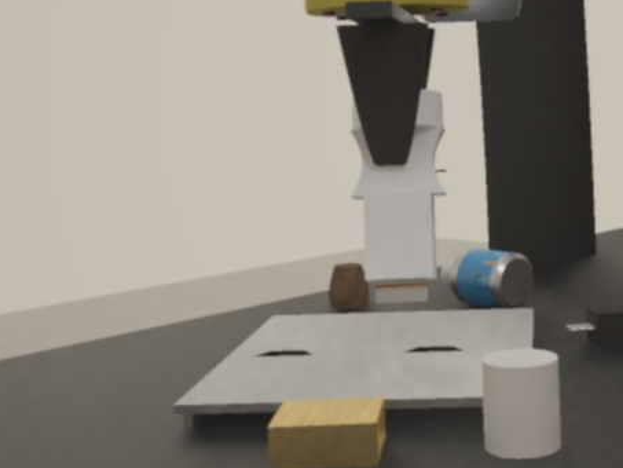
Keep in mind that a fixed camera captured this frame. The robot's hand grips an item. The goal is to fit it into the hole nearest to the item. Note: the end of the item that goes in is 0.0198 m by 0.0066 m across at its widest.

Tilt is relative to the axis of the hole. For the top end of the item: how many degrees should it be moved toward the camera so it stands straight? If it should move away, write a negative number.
+12°

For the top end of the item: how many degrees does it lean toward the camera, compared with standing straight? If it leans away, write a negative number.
-12°

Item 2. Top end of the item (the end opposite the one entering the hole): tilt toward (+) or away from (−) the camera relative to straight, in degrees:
-12°

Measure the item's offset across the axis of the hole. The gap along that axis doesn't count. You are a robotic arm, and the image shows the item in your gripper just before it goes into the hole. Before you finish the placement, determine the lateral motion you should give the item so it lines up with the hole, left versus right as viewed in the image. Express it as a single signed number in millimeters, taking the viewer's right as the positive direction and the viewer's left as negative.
+11.5 mm

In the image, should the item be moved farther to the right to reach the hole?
Yes
